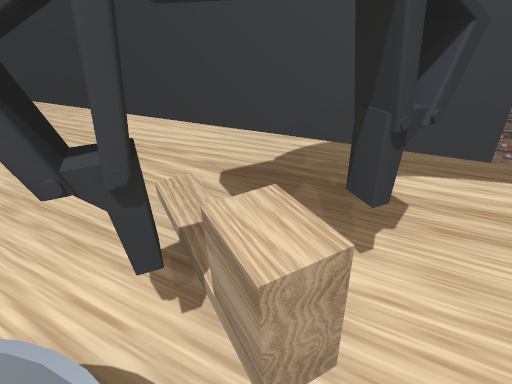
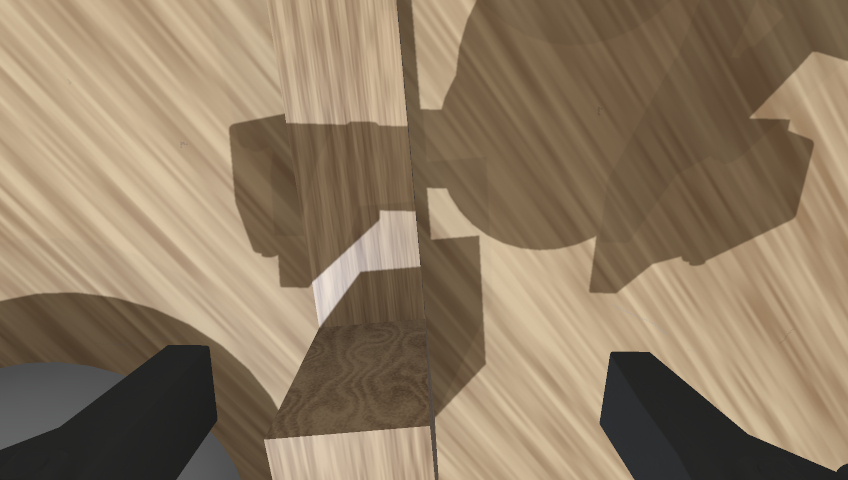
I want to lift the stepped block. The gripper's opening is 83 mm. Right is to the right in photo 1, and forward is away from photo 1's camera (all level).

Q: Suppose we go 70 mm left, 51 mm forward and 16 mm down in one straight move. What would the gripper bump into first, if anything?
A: Nothing
